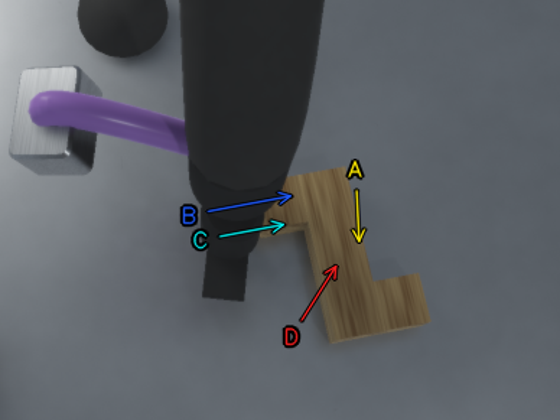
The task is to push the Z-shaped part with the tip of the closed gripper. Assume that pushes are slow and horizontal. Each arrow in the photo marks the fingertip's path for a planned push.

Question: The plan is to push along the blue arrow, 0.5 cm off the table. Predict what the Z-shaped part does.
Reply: It slides, and turns clockwise by about 15° (seen from above).
